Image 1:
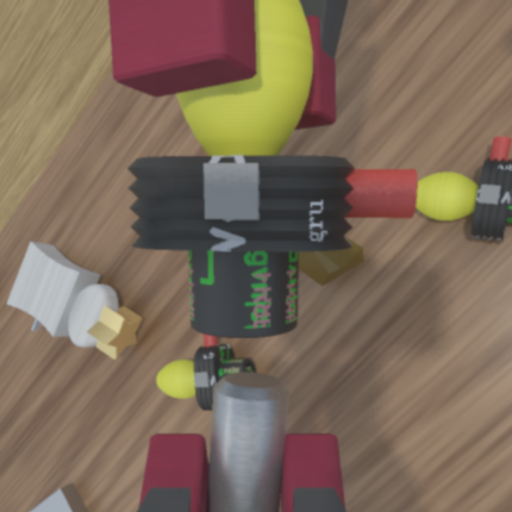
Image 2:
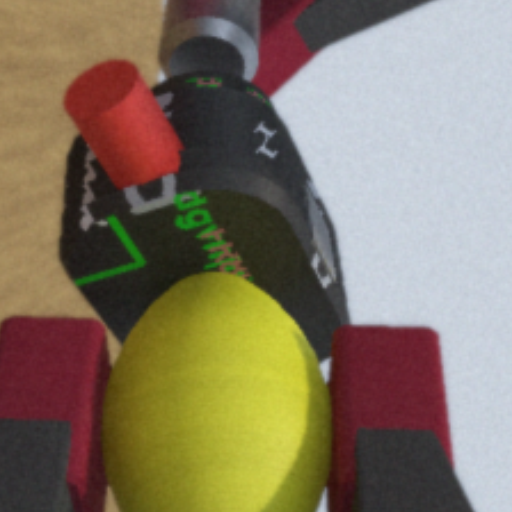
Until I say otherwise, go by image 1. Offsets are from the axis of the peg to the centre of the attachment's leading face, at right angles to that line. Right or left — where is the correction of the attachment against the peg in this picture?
Right
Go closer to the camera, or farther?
Closer.
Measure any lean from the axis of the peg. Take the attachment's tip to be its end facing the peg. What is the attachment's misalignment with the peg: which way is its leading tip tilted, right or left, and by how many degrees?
Right, 4 degrees
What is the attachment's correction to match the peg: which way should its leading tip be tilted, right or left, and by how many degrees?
Left, 4 degrees
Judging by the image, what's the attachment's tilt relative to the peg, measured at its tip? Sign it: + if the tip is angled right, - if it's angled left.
4°
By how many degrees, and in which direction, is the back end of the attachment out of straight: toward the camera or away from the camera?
3°, toward the camera
